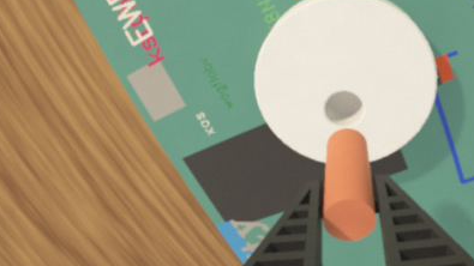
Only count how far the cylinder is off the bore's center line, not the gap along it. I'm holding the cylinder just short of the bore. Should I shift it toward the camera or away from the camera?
I should shift it toward the camera.
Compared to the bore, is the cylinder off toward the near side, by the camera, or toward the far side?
Toward the far side, 2 mm.
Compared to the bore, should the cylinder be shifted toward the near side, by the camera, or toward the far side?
Toward the near side, 2 mm.
